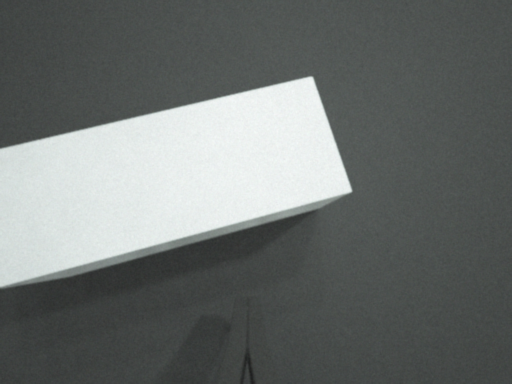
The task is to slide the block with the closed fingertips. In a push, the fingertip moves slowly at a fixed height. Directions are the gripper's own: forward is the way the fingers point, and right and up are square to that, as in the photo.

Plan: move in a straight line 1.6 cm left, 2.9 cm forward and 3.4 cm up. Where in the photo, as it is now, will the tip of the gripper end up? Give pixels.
(209, 186)

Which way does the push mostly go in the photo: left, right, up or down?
up

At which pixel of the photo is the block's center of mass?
(177, 187)

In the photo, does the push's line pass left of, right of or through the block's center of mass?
Right of it

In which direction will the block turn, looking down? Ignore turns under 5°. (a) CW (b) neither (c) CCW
c
